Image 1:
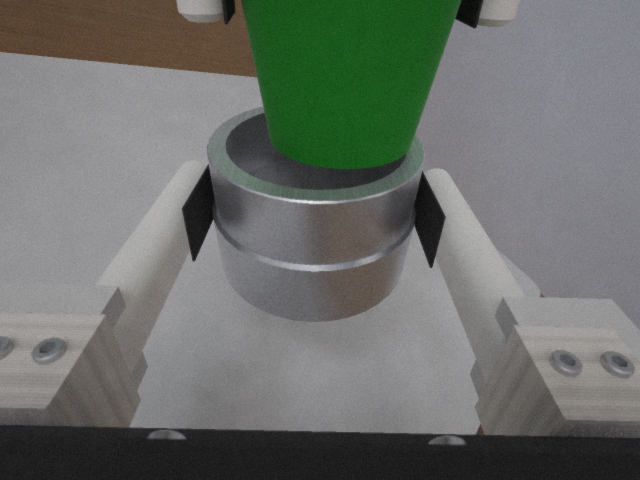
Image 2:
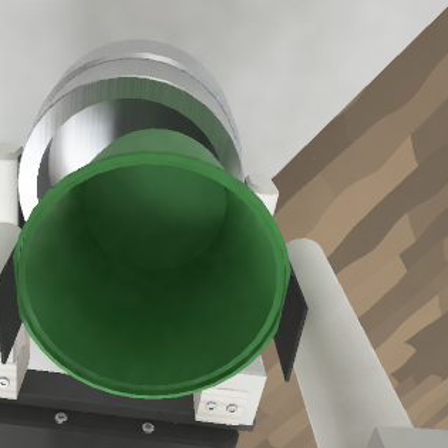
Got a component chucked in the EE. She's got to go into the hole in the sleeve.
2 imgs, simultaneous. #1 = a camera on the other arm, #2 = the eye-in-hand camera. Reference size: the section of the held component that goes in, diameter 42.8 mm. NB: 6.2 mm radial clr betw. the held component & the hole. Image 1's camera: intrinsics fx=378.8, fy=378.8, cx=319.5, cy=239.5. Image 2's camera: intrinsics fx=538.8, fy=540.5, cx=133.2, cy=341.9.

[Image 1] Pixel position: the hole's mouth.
(316, 140)

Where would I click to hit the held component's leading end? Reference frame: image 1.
(340, 135)

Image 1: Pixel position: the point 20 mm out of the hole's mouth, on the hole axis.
(318, 73)

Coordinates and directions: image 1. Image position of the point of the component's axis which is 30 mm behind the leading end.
(347, 23)

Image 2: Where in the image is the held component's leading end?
(154, 205)

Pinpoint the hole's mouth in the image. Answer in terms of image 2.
(130, 199)

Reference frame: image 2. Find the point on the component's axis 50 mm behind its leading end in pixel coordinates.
(149, 294)

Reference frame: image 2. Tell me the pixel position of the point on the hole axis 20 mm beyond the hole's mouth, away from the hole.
(126, 229)

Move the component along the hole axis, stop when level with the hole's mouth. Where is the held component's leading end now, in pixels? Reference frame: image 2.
(154, 202)

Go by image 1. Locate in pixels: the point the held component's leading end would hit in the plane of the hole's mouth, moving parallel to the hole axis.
(339, 141)

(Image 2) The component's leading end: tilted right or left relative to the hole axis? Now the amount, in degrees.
0°

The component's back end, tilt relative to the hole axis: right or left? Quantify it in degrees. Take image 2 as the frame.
0°

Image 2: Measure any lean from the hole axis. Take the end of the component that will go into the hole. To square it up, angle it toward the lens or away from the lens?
Toward the lens

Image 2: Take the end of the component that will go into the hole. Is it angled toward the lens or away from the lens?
Away from the lens

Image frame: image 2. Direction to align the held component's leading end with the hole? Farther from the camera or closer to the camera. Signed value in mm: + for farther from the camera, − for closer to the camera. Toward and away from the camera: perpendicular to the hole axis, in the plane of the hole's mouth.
-0.4
